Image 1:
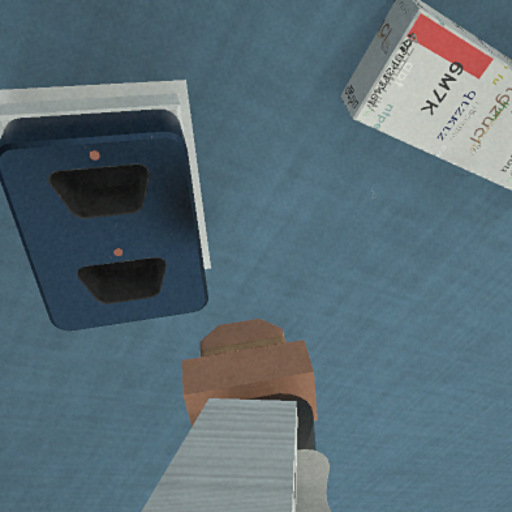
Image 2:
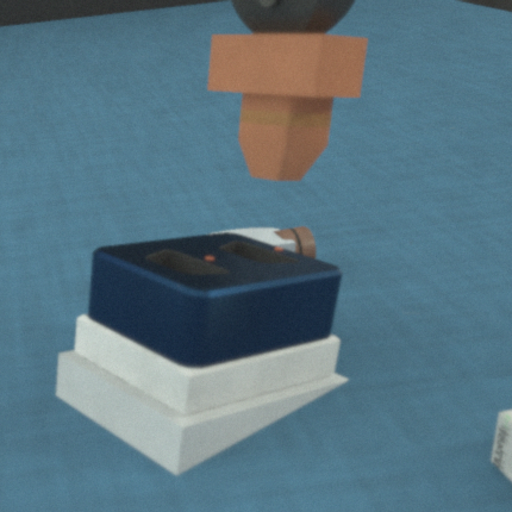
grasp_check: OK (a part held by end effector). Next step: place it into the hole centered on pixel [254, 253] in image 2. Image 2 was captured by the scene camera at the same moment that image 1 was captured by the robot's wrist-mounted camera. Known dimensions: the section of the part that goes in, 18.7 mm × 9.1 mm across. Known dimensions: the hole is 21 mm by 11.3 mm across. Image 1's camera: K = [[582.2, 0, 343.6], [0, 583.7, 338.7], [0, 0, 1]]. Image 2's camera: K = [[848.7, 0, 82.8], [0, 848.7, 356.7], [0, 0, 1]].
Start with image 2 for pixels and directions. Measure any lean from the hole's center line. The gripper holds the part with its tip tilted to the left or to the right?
The tip is tilted to the right.

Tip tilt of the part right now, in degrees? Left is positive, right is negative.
-3°

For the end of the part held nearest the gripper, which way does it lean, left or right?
left

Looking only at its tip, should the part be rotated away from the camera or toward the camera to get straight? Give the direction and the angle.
Away from the camera, 3°

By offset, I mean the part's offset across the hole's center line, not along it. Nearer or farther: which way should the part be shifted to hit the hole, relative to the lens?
Farther
